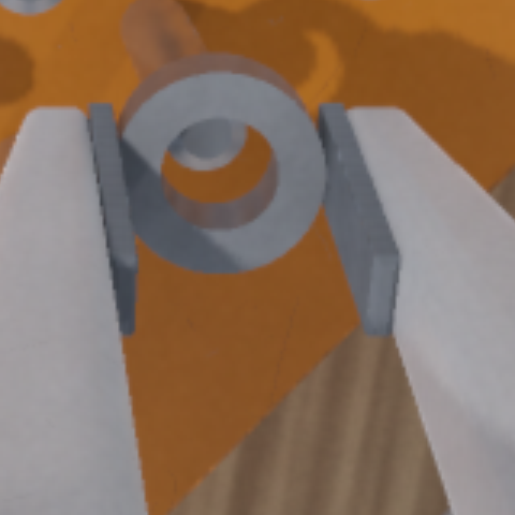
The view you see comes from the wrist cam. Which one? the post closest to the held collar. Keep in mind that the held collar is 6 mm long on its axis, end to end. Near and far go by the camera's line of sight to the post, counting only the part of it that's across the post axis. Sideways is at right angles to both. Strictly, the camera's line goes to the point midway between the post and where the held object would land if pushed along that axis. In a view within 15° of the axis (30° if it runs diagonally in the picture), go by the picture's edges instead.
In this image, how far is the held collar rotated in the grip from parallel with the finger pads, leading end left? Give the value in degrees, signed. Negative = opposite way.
-4.2
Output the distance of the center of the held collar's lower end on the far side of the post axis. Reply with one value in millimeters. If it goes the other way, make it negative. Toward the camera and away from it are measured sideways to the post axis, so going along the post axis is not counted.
1
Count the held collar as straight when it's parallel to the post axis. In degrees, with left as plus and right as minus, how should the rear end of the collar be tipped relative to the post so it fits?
-3.8°
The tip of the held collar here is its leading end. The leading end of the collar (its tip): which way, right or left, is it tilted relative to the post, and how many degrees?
Right, 3.8°
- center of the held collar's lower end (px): [213, 149]
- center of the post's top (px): [207, 134]
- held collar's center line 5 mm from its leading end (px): [218, 169]
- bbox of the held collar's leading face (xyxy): [113, 52, 315, 245]
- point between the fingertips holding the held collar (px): [212, 136]
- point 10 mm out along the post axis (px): [226, 175]
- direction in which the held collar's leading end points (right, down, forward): [0.07, -0.18, 0.98]
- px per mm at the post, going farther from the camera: 12.6
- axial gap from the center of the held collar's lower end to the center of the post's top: 1 mm
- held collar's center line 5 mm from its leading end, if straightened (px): [223, 169]
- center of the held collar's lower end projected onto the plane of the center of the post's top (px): [212, 146]
